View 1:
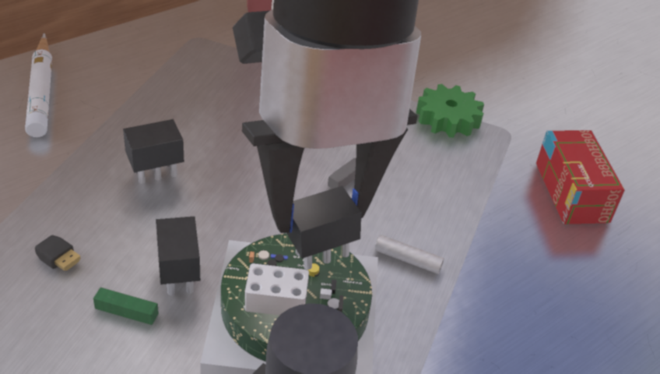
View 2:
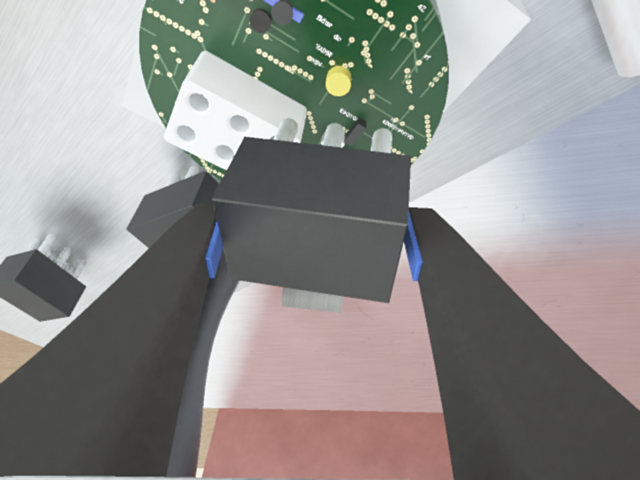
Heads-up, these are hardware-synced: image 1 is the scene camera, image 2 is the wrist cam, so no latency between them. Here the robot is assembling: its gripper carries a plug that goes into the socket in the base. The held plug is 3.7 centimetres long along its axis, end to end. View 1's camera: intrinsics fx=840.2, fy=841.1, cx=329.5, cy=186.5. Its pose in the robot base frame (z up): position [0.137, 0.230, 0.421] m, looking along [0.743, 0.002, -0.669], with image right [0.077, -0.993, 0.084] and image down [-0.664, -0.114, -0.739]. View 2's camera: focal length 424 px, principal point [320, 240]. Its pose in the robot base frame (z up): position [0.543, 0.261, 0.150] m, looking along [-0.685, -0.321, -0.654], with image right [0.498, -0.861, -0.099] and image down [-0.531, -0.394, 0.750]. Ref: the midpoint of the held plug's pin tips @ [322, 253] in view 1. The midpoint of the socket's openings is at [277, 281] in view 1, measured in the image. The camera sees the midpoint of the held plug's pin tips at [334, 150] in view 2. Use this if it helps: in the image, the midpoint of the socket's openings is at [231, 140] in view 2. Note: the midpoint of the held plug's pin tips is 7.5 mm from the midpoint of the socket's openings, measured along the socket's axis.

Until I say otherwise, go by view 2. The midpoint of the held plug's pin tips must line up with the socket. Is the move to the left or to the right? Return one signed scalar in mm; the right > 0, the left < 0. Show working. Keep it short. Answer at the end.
Leading end at [334, 150], socket at [231, 140]
Gap along the axis ≈ 7.5 mm
Pushed straight in, it lands at [336, 134]
Its miss has a component of 100.2 px to the right
Scale that way ≈ 3.57 px/mm
Offset = 100.2 / 3.57 = 28.1 mm
Final answer: -28.1
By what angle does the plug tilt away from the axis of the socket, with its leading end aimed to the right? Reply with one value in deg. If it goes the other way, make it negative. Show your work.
Leading end at [334, 150]
30 mm back along its center line: [314, 230]
If it were straight, that would be at [323, 234]
The difference has a component of 10.8 px to the left
At about 4.53 px/mm, that's 10.8 / 4.53 = 2.4 mm
Its rear end leans asin(2.4 / 30) = 5° that way, so its leading end points to the right
Final answer: 5
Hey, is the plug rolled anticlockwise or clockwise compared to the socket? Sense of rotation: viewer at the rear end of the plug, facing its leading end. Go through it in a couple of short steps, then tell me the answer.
Across its leading end, its midline runs from [284, 145] to [385, 156]
Matched to the socket, that would run from [289, 123] to [376, 176]
So it's rolled about 29° anticlockwise
Final answer: Anticlockwise
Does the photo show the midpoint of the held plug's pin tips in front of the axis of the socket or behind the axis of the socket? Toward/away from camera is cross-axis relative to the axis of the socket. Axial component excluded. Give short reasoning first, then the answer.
View 2: leading end at [334, 150], socket at [231, 140]
View 1: leading end at [322, 253], socket at [277, 281]
Let g be the gap along the axis, d the offset away from view 2's camera, and s the offset to the right in view 2
s ≈ 28.1 mm
In view 2 it looks -8.3 mm out along the axis: 0.64 g + 0.76 d - 0.13 s = -8.3
In view 1 it looks 17.6 mm out along the axis: 0.66 g - 0.74 d + 0.13 s = 17.6
Solving: g = 7.3 mm, d = -12.3 mm
Final answer: In front
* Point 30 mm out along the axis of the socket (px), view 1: [279, 245]
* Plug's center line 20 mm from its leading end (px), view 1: [322, 229]
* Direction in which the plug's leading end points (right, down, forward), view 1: [0.00, 0.74, 0.67]
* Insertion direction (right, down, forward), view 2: [0.10, -0.75, 0.65]
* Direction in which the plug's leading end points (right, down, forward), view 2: [0.17, -0.72, 0.67]
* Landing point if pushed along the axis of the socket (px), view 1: [321, 262]
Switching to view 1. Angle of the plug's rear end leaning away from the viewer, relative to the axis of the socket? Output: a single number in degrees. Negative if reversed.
0
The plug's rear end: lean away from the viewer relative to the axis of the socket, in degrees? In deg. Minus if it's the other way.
0
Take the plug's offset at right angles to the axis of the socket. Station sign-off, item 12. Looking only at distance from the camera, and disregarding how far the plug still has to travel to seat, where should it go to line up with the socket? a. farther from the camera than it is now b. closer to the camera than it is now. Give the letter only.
b
